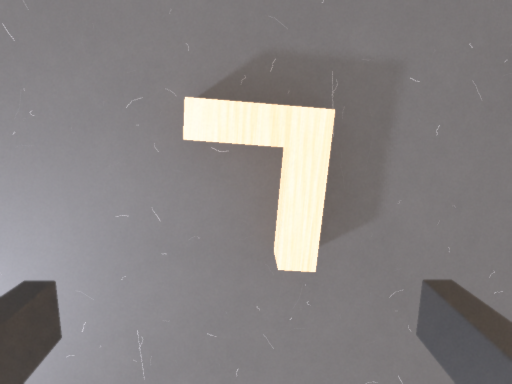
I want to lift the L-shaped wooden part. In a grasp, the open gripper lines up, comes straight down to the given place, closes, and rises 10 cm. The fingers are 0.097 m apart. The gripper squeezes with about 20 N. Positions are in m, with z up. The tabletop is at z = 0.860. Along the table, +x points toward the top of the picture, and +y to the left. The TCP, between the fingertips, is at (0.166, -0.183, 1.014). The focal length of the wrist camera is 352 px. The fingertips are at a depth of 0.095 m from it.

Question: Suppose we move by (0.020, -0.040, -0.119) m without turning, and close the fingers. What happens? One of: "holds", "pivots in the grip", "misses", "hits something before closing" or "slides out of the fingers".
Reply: misses
